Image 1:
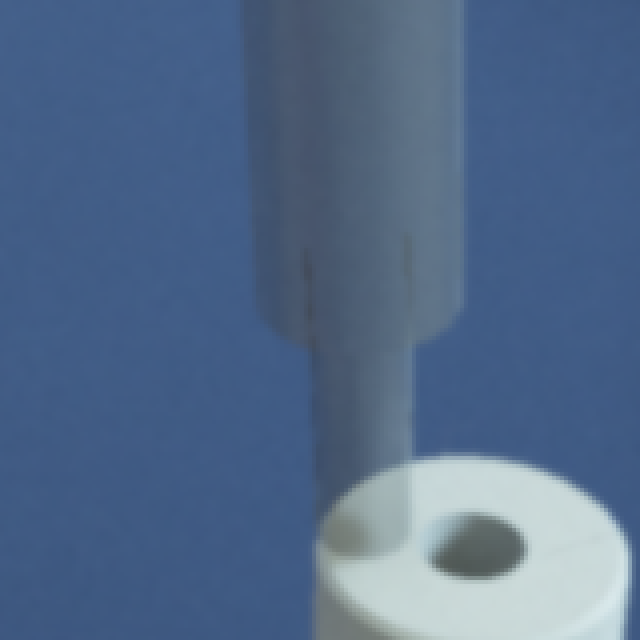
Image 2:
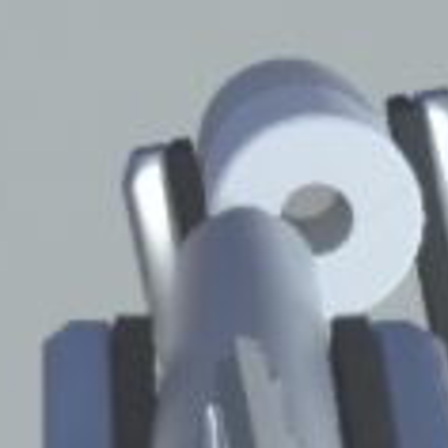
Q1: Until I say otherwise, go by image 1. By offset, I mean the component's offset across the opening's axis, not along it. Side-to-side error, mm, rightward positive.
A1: -5 mm

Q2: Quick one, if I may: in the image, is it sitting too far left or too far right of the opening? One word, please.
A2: left

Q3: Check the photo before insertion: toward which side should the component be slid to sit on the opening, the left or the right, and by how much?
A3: The right, 5 mm

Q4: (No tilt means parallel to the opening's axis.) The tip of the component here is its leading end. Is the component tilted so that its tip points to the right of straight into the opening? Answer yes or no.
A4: yes
